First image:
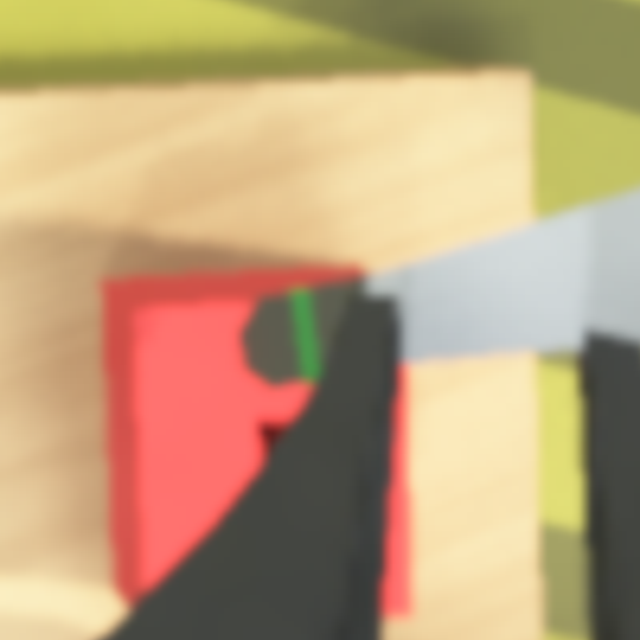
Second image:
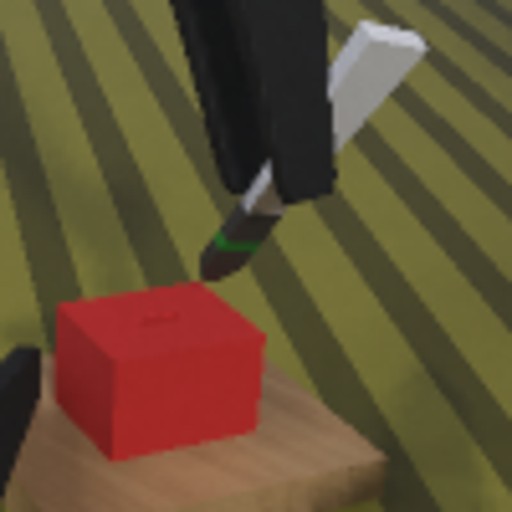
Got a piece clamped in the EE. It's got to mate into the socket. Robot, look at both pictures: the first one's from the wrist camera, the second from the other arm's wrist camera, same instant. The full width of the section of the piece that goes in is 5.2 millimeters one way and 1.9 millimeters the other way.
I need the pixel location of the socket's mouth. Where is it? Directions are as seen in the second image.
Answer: [160, 319]
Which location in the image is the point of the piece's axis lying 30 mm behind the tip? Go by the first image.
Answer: [607, 275]
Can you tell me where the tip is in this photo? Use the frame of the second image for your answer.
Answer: [208, 278]
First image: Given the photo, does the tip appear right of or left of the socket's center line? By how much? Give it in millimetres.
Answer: left, 2 mm
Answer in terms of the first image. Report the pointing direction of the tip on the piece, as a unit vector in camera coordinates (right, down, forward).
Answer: [-0.66, 0.13, 0.74]
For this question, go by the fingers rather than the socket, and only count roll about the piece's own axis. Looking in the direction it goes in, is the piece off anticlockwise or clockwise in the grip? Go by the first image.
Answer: anticlockwise
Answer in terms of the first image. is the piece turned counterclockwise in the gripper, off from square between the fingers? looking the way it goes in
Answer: yes
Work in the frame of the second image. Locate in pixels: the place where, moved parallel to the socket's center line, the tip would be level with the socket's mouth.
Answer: [206, 301]
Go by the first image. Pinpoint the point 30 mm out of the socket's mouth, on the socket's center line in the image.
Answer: [399, 579]
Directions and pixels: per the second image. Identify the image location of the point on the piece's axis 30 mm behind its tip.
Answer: [344, 100]
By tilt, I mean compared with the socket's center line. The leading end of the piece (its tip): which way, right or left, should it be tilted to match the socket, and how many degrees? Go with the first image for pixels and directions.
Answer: Right, 27°
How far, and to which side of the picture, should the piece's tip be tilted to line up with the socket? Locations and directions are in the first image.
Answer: 27° to the right
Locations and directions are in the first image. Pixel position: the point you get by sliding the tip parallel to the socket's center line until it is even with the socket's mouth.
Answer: [233, 341]
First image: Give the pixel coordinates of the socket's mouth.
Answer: [277, 465]
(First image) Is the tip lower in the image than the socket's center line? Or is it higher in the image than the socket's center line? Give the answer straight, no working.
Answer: higher
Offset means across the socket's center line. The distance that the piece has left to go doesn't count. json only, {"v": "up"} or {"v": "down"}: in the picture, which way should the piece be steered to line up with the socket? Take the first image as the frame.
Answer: {"v": "down"}
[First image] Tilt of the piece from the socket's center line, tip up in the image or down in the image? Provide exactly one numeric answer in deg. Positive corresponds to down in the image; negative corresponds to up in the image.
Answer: 14
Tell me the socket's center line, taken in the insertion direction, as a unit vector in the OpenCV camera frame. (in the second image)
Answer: [-0.10, 0.89, 0.44]
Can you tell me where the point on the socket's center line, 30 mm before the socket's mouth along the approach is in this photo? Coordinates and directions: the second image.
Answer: [177, 69]
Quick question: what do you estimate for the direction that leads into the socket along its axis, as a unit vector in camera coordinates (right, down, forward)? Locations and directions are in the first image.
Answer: [-0.27, -0.15, 0.95]
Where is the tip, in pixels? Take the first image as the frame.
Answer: [243, 349]
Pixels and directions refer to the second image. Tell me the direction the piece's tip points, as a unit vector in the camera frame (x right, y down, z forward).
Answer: [-0.52, 0.61, 0.59]
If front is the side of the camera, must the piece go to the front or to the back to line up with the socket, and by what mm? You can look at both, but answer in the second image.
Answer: To the front, 6 mm.
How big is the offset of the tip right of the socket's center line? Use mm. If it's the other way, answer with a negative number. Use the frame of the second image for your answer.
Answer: 5
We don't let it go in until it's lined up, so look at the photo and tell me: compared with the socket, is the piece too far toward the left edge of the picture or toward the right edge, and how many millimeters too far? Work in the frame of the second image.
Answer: Toward the right edge, 5 mm
